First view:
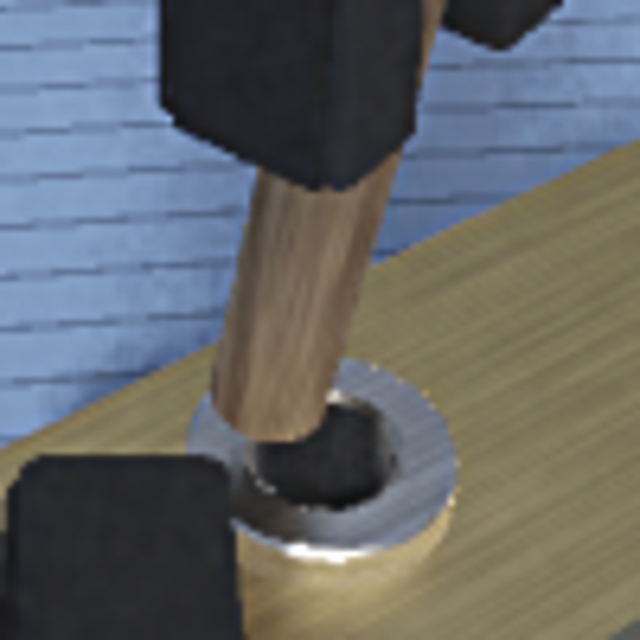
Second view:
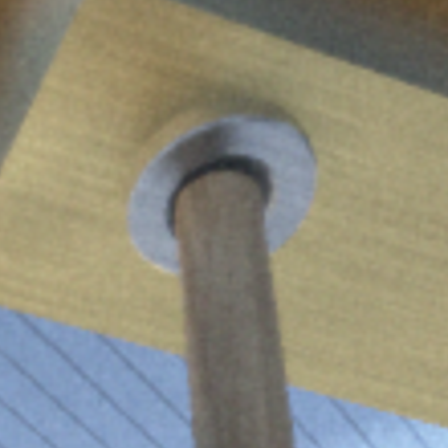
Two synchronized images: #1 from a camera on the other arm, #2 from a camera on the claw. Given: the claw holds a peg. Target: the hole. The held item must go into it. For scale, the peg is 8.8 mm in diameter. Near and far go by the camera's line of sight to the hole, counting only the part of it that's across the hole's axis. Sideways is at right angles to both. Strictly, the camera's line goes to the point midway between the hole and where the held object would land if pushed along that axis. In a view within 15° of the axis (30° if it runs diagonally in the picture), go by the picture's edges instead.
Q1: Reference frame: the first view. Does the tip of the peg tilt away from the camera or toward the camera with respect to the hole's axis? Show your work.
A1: Tip at (266, 401)
20 mm back along its center line: (309, 234)
If it were straight, that would be at (285, 201)
The difference has a component of 26.8 px toward the camera
At about 9.85 px/mm, that's 26.8 / 9.85 = 2.7 mm
Its tail end leans asin(2.7 / 20) = 8° that way, so its tip points away from the camera
Final answer: away

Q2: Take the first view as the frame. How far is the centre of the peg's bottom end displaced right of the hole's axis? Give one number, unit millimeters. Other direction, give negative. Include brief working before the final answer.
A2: Tip at (266, 401), hole at (323, 449)
Gap along the axis ≈ 4.8 mm
Pushed straight in, it lands at (262, 444)
Its miss has a component of 61.7 px left
Scale that way ≈ 13.22 px/mm
Offset = 61.7 / 13.22 = 4.7 mm
Final answer: -4.7

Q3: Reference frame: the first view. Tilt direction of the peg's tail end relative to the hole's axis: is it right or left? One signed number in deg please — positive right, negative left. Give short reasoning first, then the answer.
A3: Tip at (266, 401)
20 mm back along its center line: (309, 234)
If it were straight, that would be at (285, 201)
The difference has a component of 27.7 px right
At about 14.77 px/mm, that's 27.7 / 14.77 = 1.9 mm
Its tail end leans asin(1.9 / 20) = 5° that way, so its tip points left
Final answer: 5
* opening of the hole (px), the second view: (221, 204)
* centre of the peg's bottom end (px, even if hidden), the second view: (216, 198)
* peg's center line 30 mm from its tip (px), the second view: (240, 421)
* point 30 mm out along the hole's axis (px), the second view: (282, 386)
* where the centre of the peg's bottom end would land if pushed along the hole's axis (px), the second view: (208, 173)

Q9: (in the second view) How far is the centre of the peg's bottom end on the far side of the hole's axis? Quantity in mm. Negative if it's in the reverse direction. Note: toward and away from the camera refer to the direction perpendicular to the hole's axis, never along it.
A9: -4.7

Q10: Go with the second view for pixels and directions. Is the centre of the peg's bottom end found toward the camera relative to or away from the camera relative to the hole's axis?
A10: toward
